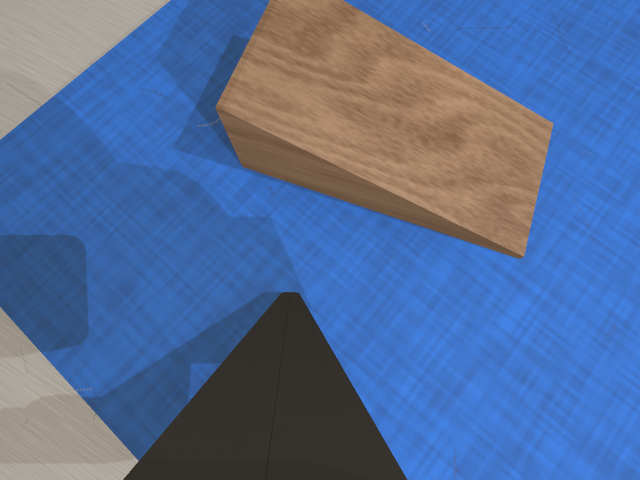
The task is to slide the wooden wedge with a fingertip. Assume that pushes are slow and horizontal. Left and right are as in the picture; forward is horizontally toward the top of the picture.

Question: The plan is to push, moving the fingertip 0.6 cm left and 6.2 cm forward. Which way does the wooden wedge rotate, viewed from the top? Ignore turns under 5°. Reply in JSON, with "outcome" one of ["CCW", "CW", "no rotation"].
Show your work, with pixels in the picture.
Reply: The push goes from (291, 298) to (277, 115).
In the picture, it goes mostly up.
The center of mass is at (363, 116). Projected to the push's height, it's at (362, 125).
The push's line passes left of the center of mass.
Pushing up, left of the center of mass, turns it clockwise.
Answer: {"outcome": "CW"}

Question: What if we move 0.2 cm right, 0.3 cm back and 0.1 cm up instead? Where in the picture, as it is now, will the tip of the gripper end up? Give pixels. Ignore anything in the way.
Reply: (299, 307)

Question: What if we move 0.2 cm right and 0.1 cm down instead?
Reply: (298, 298)

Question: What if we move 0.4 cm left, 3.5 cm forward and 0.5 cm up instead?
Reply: (280, 181)
